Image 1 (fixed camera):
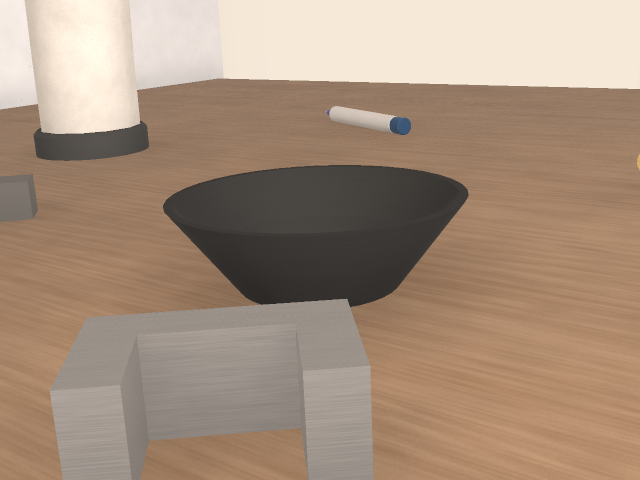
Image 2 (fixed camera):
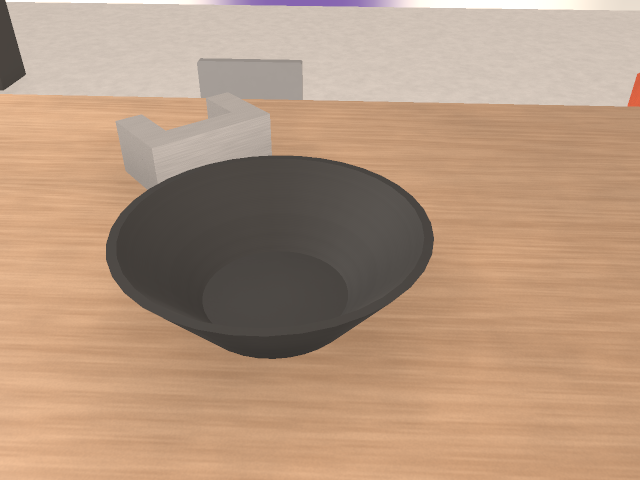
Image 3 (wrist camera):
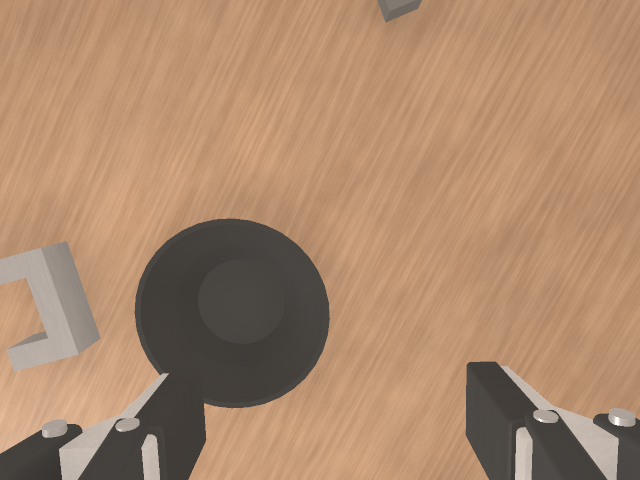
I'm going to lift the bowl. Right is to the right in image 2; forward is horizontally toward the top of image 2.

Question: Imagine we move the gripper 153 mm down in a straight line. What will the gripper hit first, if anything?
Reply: Nothing
